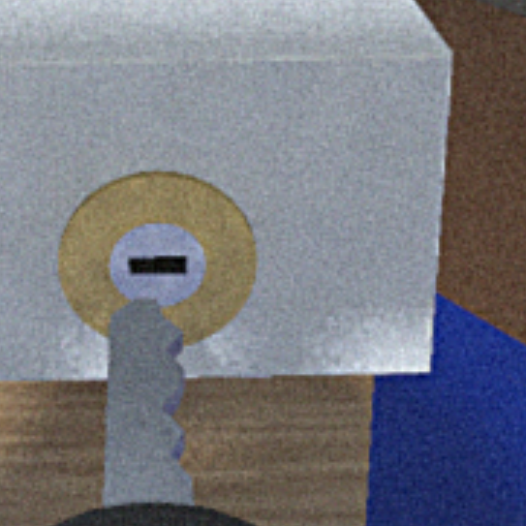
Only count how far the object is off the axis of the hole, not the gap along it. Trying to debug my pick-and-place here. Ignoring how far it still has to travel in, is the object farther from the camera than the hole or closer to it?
Closer
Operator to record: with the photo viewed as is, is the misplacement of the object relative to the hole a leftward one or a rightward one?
Leftward
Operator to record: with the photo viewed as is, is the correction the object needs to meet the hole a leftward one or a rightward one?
Rightward
